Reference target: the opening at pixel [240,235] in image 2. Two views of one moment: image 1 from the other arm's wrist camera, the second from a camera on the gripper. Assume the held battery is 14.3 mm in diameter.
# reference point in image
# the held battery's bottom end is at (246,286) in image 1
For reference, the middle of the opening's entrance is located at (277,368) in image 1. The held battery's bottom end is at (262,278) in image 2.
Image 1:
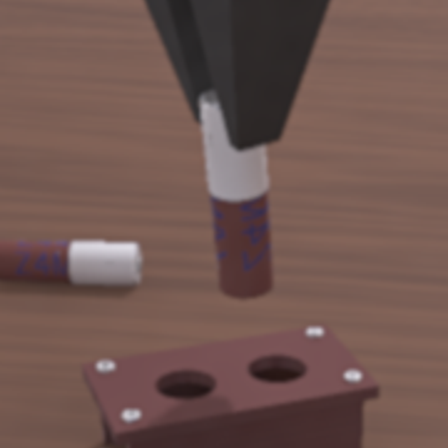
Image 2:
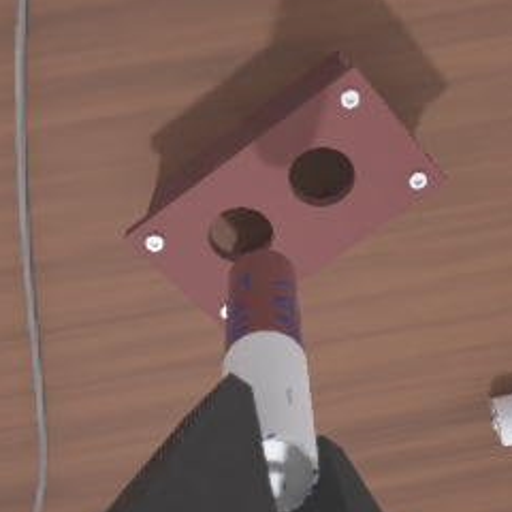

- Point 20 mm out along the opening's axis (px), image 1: (276,301)
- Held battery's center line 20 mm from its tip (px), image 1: (240,215)
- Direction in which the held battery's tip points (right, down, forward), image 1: [0.04, 0.78, 0.63]
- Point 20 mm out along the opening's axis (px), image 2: (237,287)
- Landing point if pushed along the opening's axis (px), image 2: (263,210)
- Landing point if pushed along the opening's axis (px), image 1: (248,377)

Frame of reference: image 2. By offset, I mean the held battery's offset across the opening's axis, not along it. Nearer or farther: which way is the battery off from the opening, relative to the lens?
Nearer

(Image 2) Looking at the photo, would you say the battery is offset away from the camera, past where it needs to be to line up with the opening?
No

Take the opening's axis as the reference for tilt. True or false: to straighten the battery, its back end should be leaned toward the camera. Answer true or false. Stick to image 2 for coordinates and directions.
false

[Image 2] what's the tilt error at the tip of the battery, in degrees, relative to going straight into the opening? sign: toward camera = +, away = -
-6°
